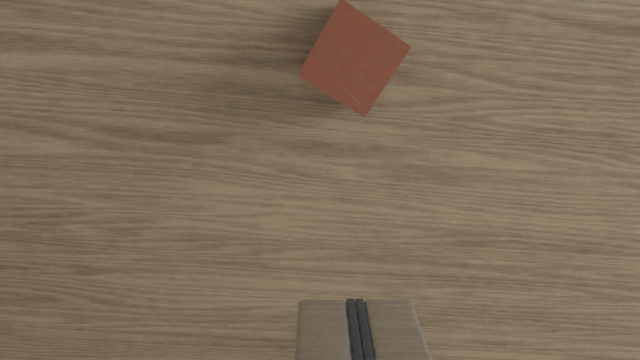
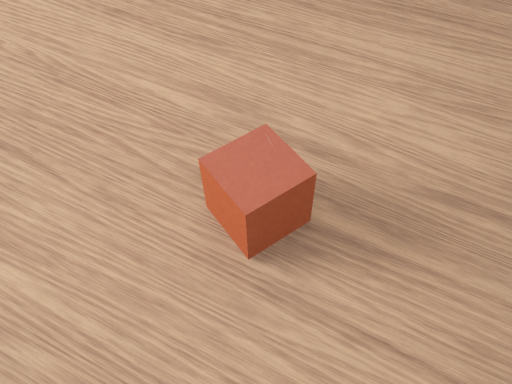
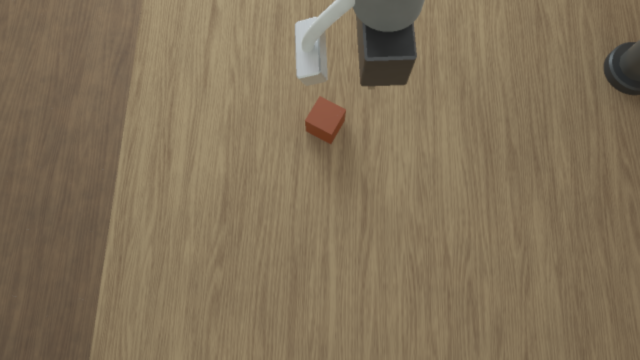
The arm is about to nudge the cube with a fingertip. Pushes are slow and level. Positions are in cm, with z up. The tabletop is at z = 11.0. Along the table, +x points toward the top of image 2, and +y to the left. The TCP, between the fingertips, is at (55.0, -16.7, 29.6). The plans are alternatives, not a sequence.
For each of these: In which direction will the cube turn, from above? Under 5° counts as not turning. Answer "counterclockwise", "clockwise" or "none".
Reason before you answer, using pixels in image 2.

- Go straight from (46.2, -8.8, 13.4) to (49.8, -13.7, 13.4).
Center of mass: (257, 191)
Path: (171, 254) to (261, 199)
Looking along the push, its line passes 0.6 cm right of the center of mass.
Pushing on the right turns it counterclockwise.
Answer: counterclockwise

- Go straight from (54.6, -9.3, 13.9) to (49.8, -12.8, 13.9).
Center of mass: (257, 191)
Path: (192, 133) to (245, 194)
Looking along the push, its line passes 0.9 cm right of the center of mass.
Pushing on the right turns it counterclockwise.
Answer: counterclockwise

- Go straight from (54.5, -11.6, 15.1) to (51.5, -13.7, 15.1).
Center of mass: (257, 191)
Path: (227, 121) to (261, 157)
Looking along the push, its line passes 0.9 cm left of the center of mass.
Pushing on the left turns it clockwise.
Answer: clockwise

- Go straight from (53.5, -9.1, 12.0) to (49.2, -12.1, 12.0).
Center of mass: (257, 191)
Path: (192, 166) to (235, 220)
Looking along the push, its line passes 1.7 cm right of the center of mass.
Pushing on the right turns it counterclockwise.
Answer: counterclockwise

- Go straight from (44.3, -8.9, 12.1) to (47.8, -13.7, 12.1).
Center of mass: (257, 191)
Path: (173, 295) to (261, 240)
Looking along the push, its line passes 2.2 cm right of the center of mass.
Pushing on the right turns it counterclockwise.
Answer: counterclockwise
